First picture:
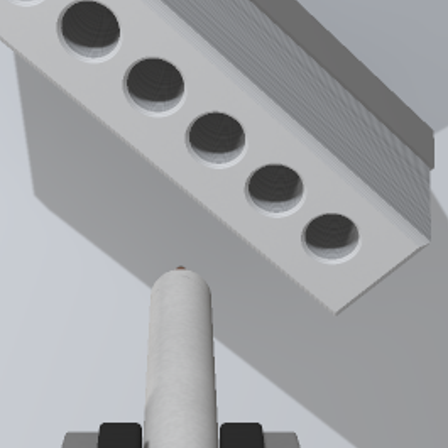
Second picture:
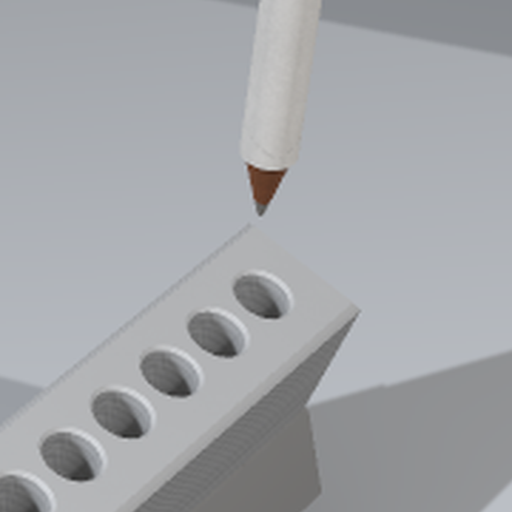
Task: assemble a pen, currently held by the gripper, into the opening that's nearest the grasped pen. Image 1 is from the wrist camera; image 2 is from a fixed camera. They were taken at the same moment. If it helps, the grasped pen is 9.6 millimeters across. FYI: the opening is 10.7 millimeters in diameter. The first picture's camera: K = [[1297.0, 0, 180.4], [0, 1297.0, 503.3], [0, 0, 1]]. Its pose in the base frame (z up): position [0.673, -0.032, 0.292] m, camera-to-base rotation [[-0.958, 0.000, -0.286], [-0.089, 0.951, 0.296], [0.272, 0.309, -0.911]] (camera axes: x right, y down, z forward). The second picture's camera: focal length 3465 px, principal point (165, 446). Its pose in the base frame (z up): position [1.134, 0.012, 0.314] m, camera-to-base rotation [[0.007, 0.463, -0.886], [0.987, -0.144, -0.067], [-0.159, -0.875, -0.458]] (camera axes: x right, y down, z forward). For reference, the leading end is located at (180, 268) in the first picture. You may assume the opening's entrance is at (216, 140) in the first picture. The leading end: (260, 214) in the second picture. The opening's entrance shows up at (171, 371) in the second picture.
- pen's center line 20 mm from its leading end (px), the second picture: (274, 116)

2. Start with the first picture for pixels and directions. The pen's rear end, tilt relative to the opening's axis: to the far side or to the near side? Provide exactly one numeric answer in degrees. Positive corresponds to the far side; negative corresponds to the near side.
-15
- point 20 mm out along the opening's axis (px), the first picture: (205, 198)
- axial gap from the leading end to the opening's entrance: 41.4 mm
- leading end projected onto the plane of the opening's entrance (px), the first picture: (208, 140)
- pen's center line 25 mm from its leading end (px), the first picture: (180, 329)
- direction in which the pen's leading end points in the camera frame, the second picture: [-0.09, 0.74, 0.66]
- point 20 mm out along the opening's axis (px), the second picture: (212, 293)
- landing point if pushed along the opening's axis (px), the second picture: (172, 378)

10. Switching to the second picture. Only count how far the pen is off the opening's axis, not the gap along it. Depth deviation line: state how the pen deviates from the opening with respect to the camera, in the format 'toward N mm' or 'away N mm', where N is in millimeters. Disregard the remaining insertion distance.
toward 1.5 mm

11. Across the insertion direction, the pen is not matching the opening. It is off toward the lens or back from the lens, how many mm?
Toward the lens, 1.5 mm.
